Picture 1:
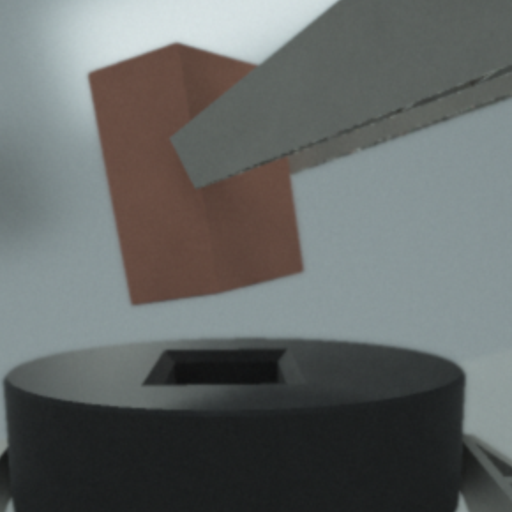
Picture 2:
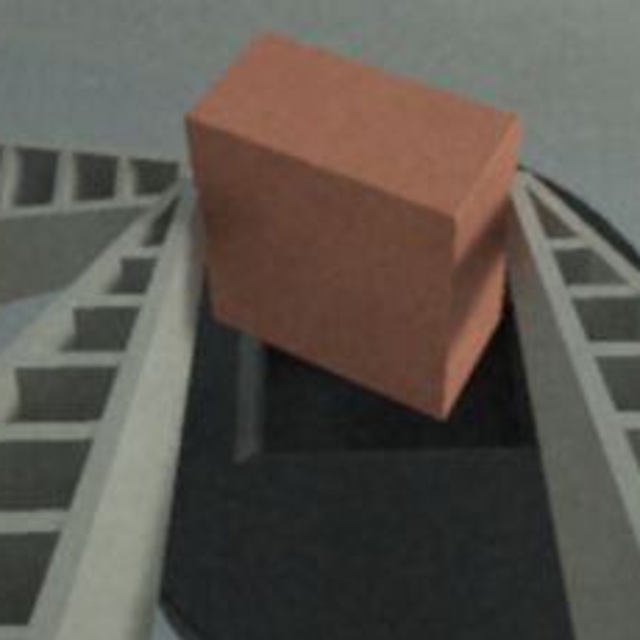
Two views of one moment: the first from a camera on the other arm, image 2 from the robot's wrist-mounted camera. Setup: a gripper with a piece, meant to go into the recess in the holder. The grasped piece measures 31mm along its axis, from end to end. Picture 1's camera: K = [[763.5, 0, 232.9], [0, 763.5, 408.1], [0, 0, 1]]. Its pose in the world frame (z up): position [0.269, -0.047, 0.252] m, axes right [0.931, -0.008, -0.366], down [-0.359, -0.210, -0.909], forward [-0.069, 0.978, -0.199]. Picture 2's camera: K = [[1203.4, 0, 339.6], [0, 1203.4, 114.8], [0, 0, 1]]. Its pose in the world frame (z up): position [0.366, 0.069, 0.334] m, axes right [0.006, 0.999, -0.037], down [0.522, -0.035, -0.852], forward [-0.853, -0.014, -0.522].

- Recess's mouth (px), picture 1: (225, 364)
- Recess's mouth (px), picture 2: (390, 368)
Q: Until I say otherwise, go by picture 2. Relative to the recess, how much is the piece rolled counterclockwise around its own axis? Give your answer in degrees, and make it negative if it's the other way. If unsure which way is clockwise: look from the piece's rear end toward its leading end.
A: -29
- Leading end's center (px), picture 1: (224, 288)
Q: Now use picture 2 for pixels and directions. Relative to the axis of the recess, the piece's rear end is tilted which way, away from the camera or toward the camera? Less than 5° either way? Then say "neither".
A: Away
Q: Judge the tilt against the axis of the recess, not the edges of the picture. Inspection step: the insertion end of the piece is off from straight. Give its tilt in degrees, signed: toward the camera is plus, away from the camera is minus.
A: 9°
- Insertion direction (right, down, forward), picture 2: [0.03, 0.61, 0.79]
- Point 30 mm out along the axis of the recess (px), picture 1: (222, 165)
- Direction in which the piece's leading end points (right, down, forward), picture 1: [0.16, 0.97, 0.20]
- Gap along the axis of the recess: 12 mm
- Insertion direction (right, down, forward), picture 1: [0.01, 0.98, 0.21]
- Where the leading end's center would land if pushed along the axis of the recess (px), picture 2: (358, 369)
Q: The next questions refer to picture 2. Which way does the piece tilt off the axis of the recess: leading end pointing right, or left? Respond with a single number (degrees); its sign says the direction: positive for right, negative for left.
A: -1
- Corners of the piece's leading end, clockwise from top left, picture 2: (280, 231), (498, 320), (443, 421), (214, 319)
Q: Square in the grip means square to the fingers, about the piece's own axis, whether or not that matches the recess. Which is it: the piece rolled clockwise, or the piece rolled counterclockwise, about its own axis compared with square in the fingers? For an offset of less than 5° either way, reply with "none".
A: Clockwise
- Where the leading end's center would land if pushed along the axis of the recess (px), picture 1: (225, 368)
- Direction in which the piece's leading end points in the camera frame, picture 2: [0.02, 0.72, 0.69]
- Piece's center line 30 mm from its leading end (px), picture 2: (351, 122)
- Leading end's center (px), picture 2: (356, 320)
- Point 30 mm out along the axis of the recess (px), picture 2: (390, 231)
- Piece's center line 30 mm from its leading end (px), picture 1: (188, 76)
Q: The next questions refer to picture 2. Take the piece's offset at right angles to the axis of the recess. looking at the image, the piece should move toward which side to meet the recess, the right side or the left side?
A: the right side
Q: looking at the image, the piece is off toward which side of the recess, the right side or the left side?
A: the left side
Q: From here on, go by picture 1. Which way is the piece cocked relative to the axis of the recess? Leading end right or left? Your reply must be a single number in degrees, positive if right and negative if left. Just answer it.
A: 9
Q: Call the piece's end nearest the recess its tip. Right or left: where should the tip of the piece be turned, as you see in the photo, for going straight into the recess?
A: left
